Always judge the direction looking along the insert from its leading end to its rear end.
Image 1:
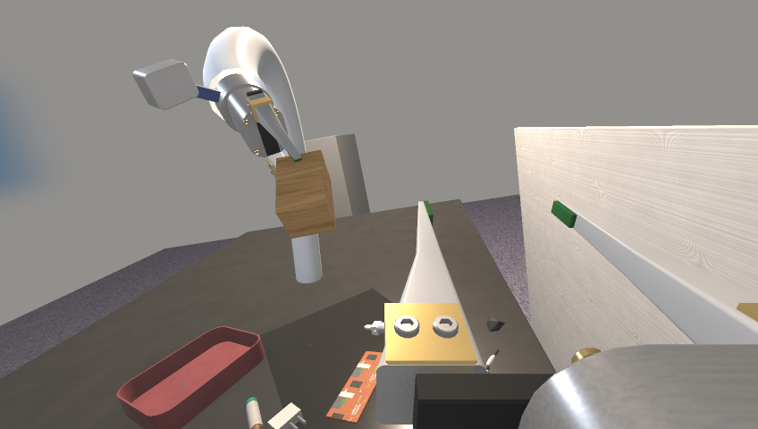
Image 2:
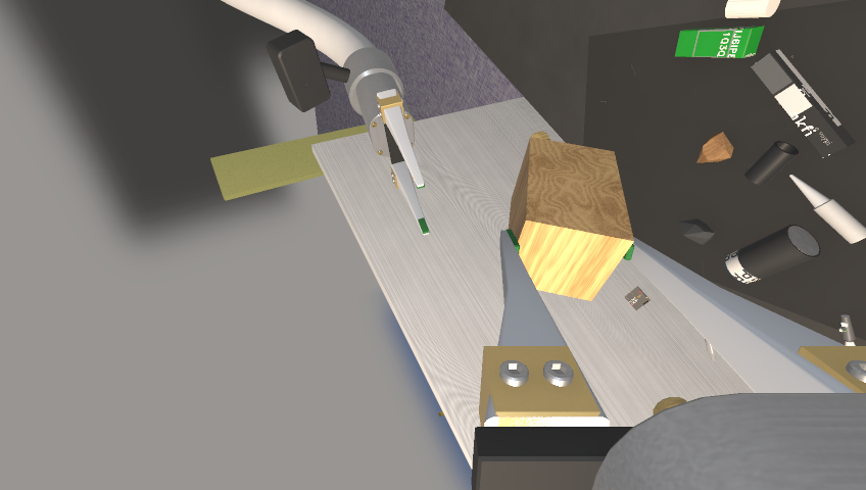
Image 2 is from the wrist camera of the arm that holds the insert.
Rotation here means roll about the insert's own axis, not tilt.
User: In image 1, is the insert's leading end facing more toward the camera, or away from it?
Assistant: Toward
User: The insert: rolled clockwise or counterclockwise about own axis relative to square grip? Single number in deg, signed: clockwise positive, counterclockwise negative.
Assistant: -4
